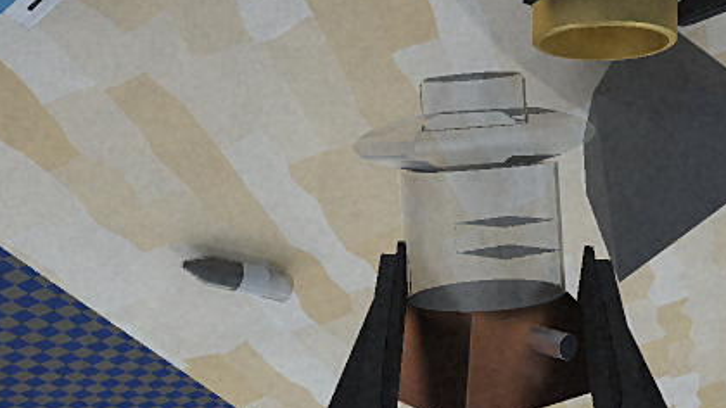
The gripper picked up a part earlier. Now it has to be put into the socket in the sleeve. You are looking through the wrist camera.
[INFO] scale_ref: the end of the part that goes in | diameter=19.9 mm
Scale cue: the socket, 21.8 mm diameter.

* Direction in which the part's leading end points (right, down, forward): [-0.07, -1.00, -0.07]
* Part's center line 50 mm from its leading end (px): [489, 340]
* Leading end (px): [471, 77]
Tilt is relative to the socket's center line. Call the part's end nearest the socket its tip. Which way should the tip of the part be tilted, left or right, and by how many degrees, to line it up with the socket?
Right, 5 degrees
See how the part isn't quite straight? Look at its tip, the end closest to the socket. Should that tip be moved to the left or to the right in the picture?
Right
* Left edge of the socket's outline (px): [539, 44]
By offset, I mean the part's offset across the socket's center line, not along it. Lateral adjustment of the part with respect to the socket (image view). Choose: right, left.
Right
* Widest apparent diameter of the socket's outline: 129 px
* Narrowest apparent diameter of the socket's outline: 33 px
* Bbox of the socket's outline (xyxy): [539, 25, 668, 59]
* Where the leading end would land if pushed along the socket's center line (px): [471, 58]
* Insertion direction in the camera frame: [0.03, -1.00, 0.08]
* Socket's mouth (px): [603, 44]
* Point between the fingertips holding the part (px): [493, 269]
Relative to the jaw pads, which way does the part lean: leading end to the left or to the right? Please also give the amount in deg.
Left, 5°
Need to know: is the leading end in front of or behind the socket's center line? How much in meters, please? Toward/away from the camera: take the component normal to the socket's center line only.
Behind, 0.0095 m
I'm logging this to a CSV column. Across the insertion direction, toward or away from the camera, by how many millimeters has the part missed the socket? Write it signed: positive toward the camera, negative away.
-9.5
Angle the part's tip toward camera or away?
away
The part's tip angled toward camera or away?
toward
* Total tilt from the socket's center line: 10°
